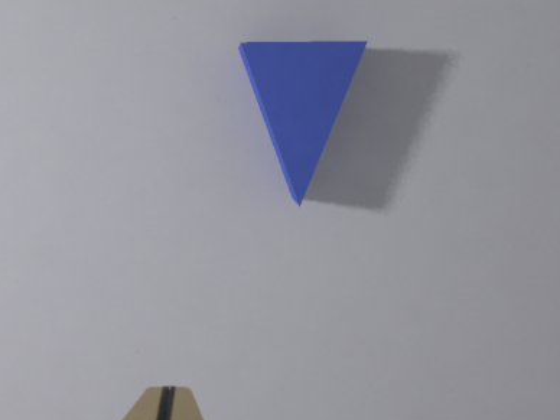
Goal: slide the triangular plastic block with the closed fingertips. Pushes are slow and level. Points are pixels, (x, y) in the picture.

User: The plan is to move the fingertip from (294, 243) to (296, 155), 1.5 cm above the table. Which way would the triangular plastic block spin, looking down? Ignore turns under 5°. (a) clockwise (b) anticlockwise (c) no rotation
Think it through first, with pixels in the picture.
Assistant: In the picture, it goes mostly up.
The center of mass is at (298, 99).
The push's line passes through the center of mass.
Pushing up, through the center of mass, slides it with almost no turn.
Answer: c
